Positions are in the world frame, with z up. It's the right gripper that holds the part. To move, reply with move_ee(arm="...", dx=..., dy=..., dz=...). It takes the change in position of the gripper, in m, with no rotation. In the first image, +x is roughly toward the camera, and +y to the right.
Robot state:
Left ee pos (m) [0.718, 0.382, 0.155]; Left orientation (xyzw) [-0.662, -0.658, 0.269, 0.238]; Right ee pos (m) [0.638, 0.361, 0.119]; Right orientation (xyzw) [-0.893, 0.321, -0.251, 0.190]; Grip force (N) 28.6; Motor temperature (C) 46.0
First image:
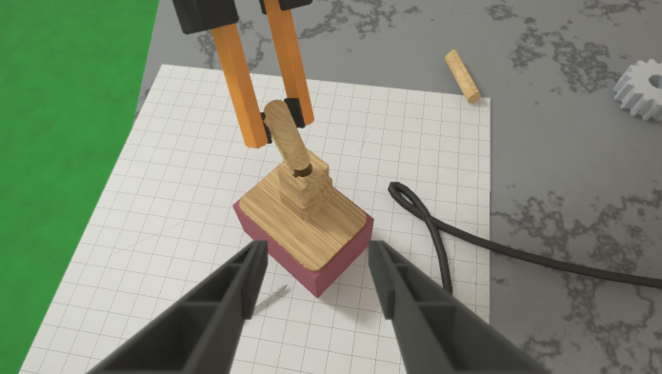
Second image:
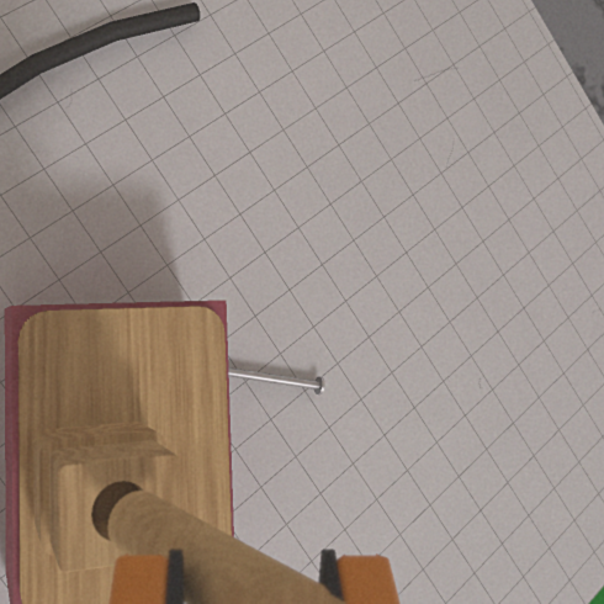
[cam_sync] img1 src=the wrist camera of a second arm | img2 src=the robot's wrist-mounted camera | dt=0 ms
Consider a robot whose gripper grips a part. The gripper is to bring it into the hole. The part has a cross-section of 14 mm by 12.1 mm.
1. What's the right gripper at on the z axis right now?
0.119
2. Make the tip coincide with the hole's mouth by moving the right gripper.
move_ee(arm="right", dx=-0.001, dy=0.001, dz=-0.010)
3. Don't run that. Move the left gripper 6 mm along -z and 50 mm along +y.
move_ee(arm="left", dx=0.000, dy=0.050, dz=-0.006)
